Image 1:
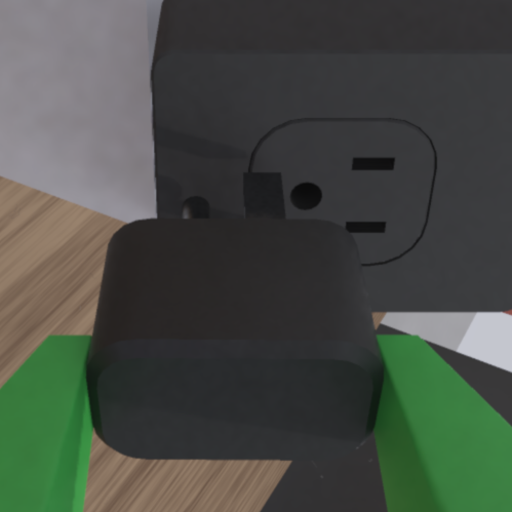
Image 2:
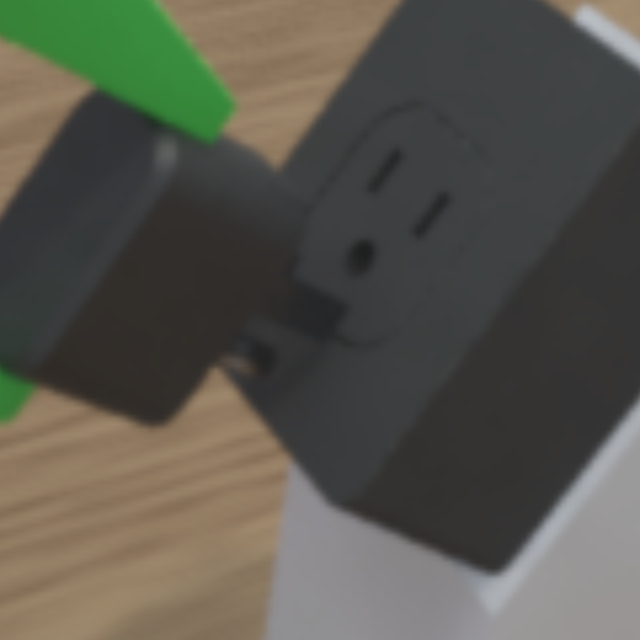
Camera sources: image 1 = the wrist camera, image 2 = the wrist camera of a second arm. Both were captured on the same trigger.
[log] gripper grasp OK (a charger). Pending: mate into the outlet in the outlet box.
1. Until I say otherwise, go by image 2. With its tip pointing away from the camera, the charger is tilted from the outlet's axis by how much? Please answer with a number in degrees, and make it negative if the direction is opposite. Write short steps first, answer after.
Tip at [290, 328]
30 mm back along its center line: [138, 260]
If it were straight, that would be at [131, 248]
The difference has a component of 11.2 px closer to the camera
At about 4.63 px/mm, that's 11.2 / 4.63 = 2.4 mm
Its rear end leans asin(2.4 / 30) = 5° that way, so its tip points farther from the camera
Answer: +5
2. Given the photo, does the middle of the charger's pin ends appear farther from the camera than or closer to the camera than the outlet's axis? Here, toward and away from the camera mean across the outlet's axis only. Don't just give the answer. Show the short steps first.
Image 2: tip at [290, 328], outlet at [385, 223]
Image 1: tip at [230, 205], outlet at [339, 196]
Let g be the gap along the axis, d the offset away from image 2's camera, and s the offset downward in image 2
s ≈ 18.7 mm
In image 2 it looks 4.1 mm out along the axis: 0.74 g + 0.67 d - 0.03 s = 4.1
In image 1 it looks -3.2 mm out along the axis: 0.52 g - 0.85 d - 0.08 s = -3.2
Solving: g = 2.9 mm, d = 3.8 mm
Answer: Farther
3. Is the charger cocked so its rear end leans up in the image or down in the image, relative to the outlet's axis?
Down
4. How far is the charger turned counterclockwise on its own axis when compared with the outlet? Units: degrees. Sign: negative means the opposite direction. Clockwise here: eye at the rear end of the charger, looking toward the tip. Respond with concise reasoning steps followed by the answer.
Across its tip, its midline runs from [255, 375] to [324, 280]
Matched to the outlet, that would run from [255, 375] to [324, 280]
So it's rolled about 0°
Answer: 0
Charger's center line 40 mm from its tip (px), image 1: [233, 381]
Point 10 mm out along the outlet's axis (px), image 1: [347, 227]
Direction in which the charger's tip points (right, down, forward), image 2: [0.69, 0.35, 0.63]
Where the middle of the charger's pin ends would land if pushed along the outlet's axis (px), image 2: [304, 335]
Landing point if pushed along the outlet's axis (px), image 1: [230, 197]
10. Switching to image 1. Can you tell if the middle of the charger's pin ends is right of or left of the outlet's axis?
Left
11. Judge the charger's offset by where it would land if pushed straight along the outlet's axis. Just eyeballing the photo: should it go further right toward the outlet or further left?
It should go further right.
